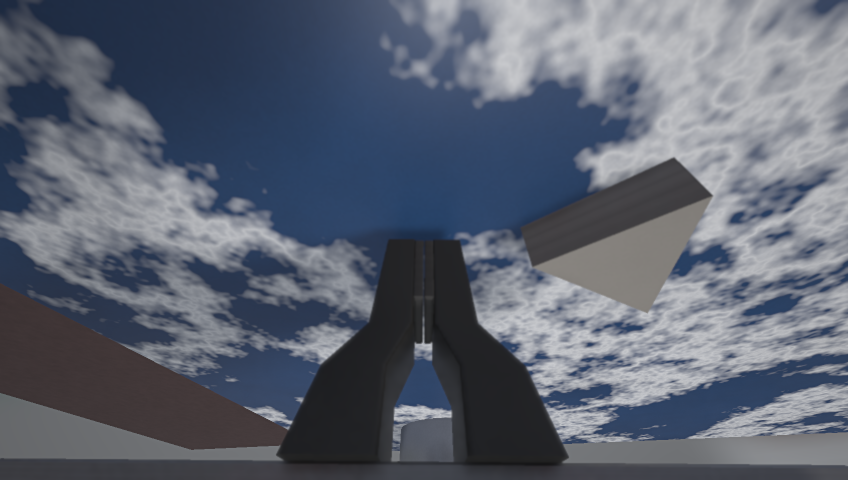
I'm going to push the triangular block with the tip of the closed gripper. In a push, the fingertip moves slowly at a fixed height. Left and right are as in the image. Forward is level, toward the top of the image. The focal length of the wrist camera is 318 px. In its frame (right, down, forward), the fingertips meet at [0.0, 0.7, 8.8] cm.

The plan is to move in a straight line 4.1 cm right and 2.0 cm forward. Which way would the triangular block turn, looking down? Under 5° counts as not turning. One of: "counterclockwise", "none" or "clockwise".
clockwise
